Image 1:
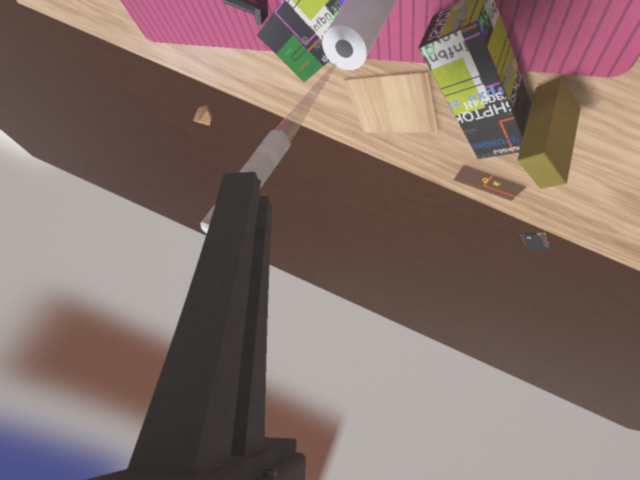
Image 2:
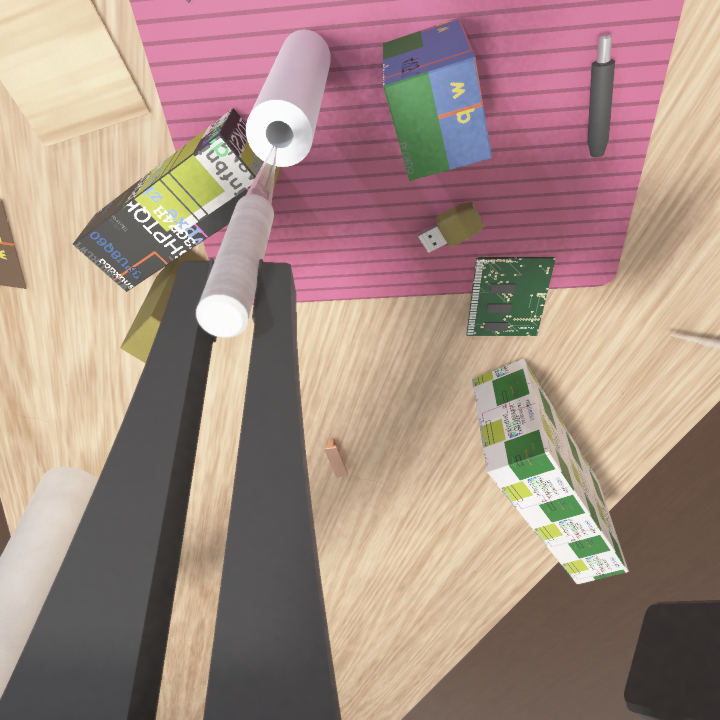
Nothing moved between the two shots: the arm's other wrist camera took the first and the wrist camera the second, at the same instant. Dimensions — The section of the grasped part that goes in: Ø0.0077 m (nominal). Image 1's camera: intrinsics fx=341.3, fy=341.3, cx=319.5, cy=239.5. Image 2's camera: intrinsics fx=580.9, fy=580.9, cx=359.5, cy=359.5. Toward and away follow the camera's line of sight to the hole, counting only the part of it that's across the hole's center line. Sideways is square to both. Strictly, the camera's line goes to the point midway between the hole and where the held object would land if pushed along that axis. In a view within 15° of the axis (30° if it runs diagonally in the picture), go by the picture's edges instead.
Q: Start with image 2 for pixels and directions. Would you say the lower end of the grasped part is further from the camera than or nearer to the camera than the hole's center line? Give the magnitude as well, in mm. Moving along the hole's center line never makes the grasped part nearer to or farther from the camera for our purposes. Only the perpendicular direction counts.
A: 0 mm

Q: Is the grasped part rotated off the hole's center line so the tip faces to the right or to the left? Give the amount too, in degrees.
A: 1° left

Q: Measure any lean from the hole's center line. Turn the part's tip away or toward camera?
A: toward

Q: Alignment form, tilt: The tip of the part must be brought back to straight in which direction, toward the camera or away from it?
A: The tip must be brought back 5° toward the camera.

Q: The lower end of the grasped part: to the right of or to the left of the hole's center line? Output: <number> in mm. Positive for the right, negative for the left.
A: 0
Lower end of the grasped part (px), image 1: (335, 64)
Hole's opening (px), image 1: (344, 48)
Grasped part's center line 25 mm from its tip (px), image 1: (309, 100)
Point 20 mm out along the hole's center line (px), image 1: (327, 78)
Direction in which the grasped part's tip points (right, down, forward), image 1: [0.47, -0.80, 0.37]
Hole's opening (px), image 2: (279, 134)
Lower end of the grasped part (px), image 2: (274, 147)
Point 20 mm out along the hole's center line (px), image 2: (270, 159)
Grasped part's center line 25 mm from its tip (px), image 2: (265, 176)
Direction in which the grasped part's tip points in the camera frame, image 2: [-0.01, -0.62, 0.79]
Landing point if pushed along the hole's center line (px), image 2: (279, 134)
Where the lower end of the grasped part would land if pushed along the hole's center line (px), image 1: (344, 49)

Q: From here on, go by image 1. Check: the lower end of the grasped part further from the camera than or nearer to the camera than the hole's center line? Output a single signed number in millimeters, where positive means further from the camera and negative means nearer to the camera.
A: 0
